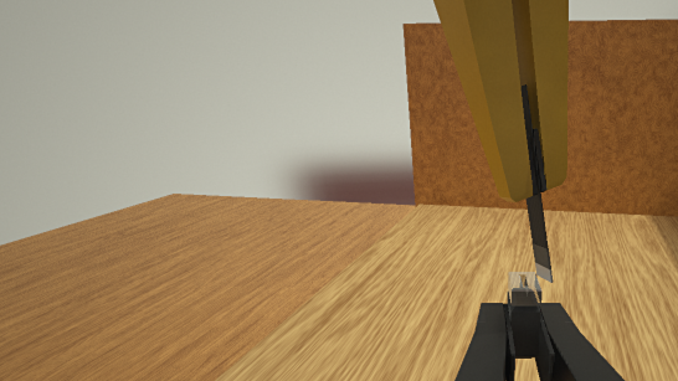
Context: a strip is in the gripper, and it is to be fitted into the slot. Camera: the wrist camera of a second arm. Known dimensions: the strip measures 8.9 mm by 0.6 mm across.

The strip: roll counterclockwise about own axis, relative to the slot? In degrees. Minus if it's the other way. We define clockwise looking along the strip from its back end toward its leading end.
+21
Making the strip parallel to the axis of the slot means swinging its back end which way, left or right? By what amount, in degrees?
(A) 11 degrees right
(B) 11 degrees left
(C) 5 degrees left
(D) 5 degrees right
A
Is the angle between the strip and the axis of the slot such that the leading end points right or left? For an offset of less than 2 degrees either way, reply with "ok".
Right
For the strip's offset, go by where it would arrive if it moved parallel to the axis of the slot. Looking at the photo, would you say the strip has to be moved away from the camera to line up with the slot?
Yes
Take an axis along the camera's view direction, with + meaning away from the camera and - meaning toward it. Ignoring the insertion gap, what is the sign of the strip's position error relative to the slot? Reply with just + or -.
-
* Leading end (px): (544, 278)
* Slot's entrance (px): (524, 280)
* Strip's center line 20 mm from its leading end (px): (535, 210)
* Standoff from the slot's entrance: 3.0 mm
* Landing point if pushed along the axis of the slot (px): (544, 288)
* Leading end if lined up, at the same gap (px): (524, 270)
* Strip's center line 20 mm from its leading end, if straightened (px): (549, 208)
